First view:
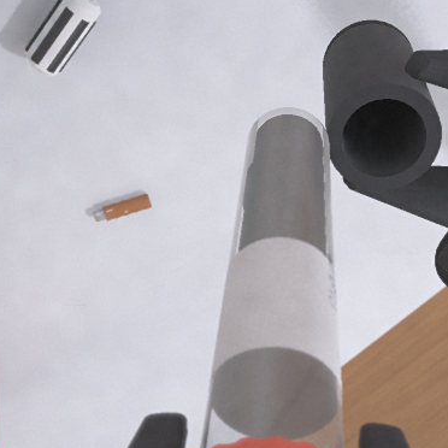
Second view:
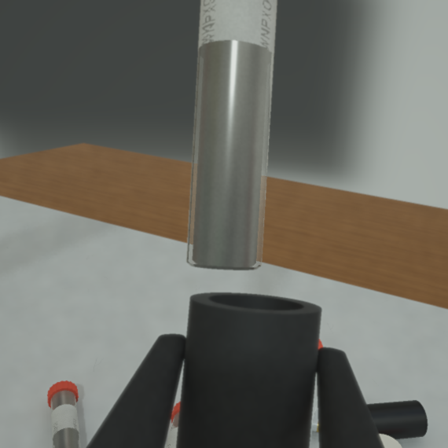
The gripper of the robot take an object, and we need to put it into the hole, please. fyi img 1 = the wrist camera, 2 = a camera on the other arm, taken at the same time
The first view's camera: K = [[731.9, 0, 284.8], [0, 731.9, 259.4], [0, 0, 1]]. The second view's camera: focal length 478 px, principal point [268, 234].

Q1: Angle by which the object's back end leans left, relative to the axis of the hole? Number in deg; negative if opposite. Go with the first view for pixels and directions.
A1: 0

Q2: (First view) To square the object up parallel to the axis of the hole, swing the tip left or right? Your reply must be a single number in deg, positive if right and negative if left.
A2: 0

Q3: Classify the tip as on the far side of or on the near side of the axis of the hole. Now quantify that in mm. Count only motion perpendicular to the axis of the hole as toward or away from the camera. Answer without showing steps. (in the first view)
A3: 4 mm to the near side

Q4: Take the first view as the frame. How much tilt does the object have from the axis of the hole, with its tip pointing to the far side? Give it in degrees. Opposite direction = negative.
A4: -2

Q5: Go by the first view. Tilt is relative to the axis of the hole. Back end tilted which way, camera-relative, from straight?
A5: Away from the camera.

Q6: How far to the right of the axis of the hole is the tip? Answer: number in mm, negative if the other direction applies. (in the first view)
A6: -27

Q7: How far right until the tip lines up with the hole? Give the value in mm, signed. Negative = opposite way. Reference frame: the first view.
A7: 27
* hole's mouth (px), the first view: [383, 139]
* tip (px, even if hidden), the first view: [288, 143]
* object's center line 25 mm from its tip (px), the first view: [285, 188]
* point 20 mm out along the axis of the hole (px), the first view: [390, 169]
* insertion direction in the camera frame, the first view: [0.03, -0.55, 0.84]
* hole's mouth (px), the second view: [256, 301]
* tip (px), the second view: [224, 266]
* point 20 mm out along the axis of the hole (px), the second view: [263, 223]
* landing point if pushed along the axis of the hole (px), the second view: [222, 287]
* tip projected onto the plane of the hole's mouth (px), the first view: [288, 134]

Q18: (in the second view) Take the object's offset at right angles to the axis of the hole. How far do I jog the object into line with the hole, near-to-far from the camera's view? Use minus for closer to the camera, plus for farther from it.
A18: -26 mm

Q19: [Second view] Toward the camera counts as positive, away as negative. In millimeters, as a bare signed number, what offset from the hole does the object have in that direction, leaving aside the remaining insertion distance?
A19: -26

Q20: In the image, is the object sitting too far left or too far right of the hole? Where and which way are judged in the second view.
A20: Left

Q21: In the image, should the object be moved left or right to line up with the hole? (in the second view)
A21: Right
